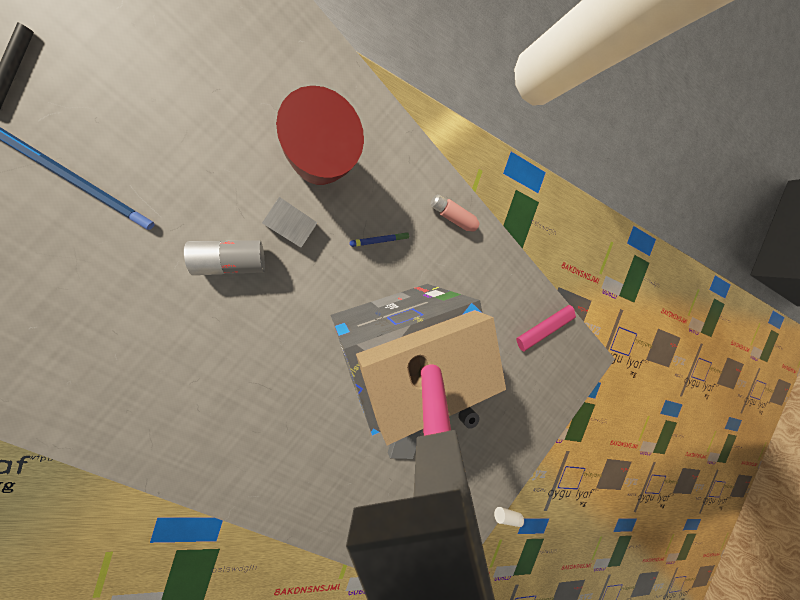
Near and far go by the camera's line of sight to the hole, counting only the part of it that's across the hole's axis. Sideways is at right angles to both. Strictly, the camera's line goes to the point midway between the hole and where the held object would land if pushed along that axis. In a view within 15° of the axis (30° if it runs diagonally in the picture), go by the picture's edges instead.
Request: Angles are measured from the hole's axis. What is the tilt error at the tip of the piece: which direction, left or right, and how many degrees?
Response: Right, 23.1°
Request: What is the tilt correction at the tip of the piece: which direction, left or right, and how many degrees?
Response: Left, 23.1°
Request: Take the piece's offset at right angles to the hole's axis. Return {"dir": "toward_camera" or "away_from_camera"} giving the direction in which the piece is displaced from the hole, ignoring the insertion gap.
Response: {"dir": "toward_camera"}
